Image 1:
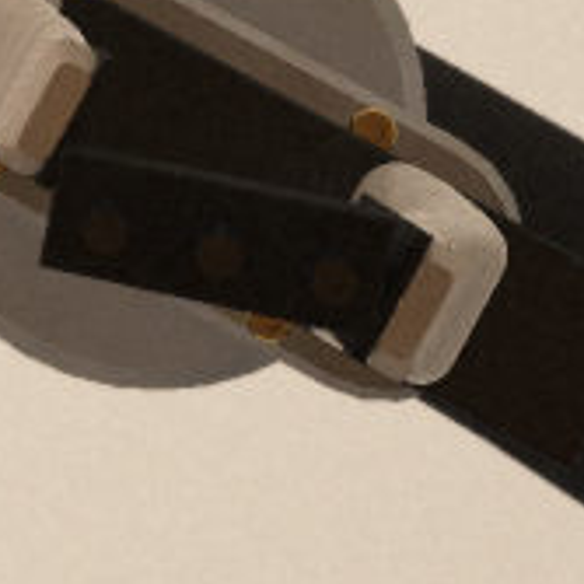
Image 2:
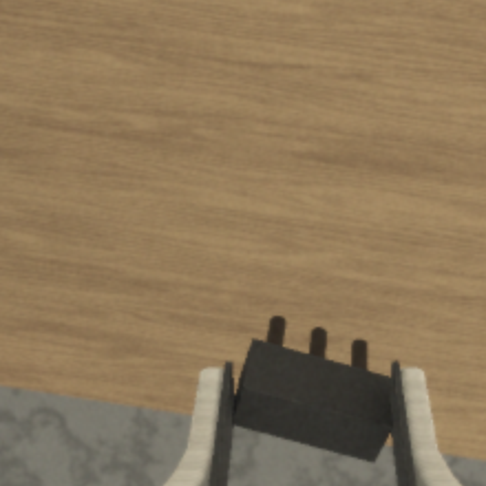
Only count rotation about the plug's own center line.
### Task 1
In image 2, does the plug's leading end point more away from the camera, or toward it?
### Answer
Away
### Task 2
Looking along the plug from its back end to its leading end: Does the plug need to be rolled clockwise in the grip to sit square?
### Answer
No
